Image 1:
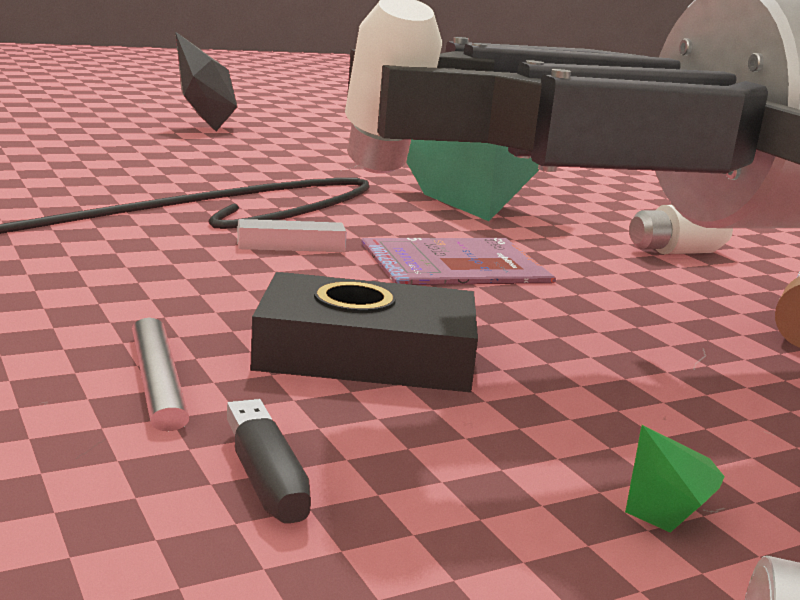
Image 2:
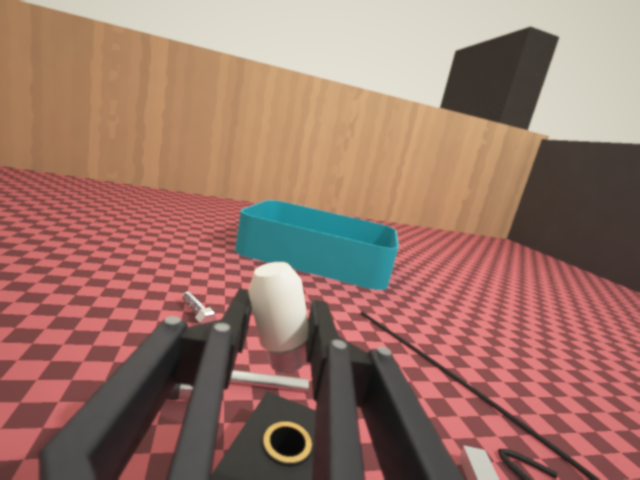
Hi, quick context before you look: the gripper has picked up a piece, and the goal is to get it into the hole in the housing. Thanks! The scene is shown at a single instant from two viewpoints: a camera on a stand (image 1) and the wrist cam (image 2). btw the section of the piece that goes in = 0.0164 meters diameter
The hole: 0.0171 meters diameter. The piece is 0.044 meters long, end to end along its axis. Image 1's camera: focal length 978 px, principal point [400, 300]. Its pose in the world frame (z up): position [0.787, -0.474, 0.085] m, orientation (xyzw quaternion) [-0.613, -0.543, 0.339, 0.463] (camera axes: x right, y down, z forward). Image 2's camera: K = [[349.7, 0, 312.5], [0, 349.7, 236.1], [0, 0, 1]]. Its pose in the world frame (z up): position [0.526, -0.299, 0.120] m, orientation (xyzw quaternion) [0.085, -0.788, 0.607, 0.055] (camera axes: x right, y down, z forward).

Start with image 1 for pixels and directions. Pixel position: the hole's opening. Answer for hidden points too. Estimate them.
[355, 294]

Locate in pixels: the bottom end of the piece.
[375, 162]

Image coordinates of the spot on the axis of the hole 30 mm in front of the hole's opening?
[362, 194]

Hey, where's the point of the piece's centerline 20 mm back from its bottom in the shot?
[388, 96]

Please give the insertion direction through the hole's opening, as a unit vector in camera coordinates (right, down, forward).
[-0.09, 0.94, 0.34]

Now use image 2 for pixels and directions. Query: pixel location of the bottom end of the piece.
[290, 364]

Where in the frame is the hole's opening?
[287, 440]

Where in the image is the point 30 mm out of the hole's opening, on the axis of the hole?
[299, 386]

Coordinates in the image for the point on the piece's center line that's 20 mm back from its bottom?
[282, 323]

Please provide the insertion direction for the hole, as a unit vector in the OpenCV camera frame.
[-0.19, 0.95, 0.26]

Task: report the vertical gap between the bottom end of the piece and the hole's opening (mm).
40.7 mm

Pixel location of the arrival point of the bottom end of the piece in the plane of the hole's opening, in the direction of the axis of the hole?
[274, 441]

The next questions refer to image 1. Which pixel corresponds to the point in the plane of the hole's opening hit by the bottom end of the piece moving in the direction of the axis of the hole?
[364, 302]

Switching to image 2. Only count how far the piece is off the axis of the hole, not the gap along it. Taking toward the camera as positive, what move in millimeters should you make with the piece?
-1.8 mm

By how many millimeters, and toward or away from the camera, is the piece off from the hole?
1.8 mm toward the camera.

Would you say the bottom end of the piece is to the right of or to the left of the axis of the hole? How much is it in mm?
Left, 5.9 mm

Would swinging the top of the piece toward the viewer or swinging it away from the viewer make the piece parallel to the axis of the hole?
Away

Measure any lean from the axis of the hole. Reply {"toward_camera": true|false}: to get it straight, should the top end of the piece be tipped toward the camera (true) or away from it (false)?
{"toward_camera": false}

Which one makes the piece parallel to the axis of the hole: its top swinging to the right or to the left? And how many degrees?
Right, 19°

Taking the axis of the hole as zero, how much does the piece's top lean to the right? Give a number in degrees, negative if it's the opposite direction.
-19

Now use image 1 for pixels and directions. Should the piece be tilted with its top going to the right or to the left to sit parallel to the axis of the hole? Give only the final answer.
Left

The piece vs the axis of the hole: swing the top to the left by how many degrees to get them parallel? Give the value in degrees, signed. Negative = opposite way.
6
